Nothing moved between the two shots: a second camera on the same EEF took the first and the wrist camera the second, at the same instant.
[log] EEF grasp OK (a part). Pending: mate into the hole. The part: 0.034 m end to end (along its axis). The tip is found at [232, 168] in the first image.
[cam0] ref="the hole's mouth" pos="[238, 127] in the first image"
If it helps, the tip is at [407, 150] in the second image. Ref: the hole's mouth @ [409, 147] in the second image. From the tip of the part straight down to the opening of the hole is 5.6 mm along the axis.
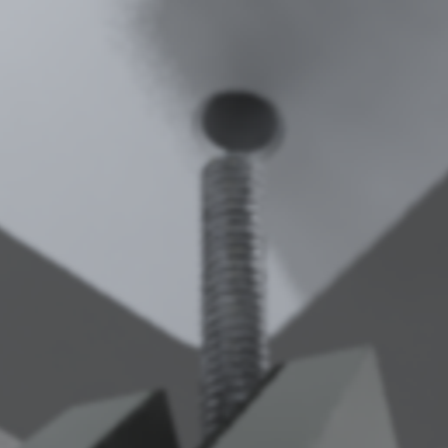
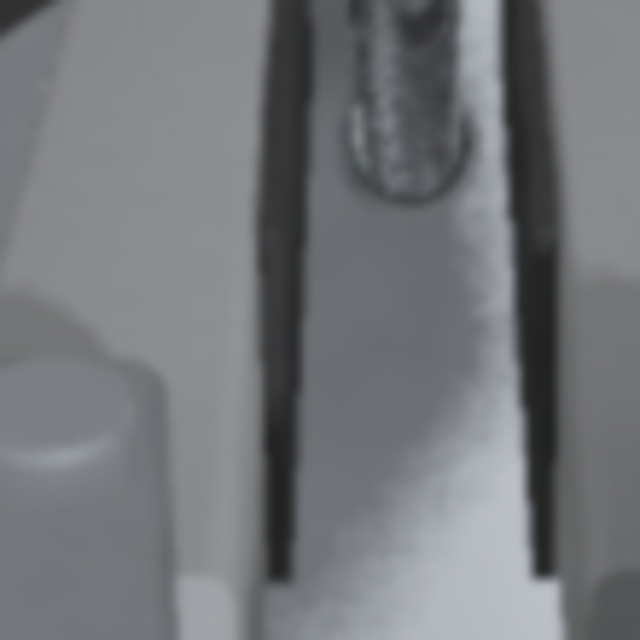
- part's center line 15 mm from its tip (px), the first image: [234, 334]
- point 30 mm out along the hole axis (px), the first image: [194, 360]
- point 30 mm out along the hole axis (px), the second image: [394, 203]
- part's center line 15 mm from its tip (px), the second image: [405, 42]
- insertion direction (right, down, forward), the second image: [0.01, 0.02, 1.00]
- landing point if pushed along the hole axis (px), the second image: [409, 141]
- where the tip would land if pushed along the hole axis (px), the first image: [239, 130]
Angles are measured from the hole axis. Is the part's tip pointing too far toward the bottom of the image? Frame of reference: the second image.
Yes
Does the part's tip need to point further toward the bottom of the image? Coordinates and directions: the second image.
No
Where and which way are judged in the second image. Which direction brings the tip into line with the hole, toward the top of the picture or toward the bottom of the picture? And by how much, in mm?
down, 0.3 mm
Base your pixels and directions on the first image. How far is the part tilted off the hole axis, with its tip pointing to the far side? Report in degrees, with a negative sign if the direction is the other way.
-21
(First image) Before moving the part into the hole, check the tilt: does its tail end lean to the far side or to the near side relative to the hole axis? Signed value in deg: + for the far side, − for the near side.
21
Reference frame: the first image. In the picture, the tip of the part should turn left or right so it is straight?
right
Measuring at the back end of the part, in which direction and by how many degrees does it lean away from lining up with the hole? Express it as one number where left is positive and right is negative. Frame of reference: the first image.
-9°
